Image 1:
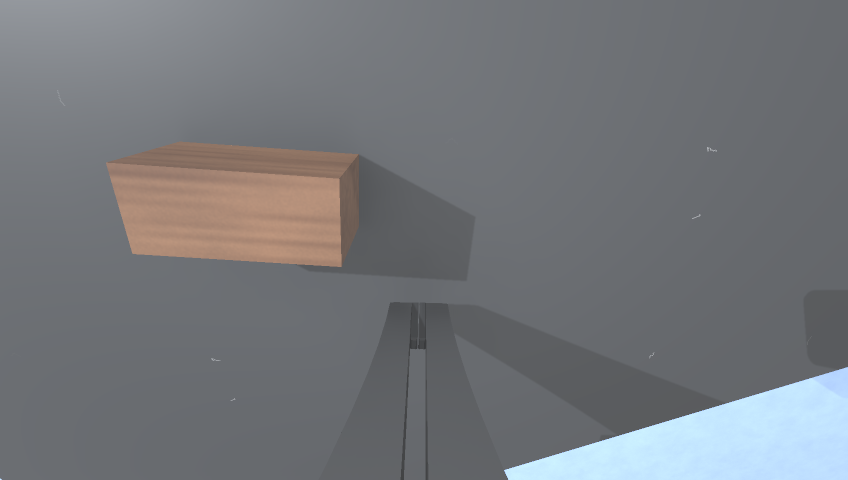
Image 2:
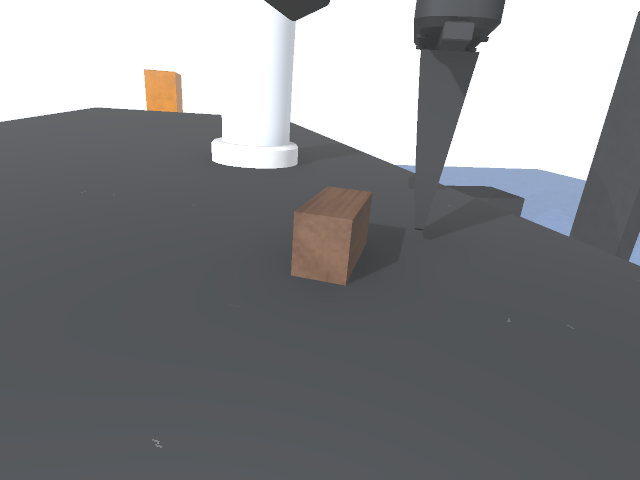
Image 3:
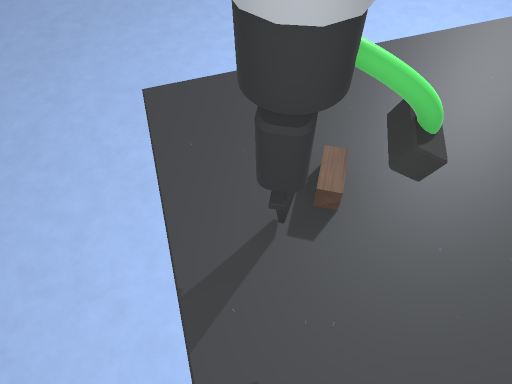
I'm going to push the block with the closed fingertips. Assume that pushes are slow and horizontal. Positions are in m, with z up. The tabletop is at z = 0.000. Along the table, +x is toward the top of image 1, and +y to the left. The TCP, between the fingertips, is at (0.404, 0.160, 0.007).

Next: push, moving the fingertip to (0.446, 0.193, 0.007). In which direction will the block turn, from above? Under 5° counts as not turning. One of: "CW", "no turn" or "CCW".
CCW
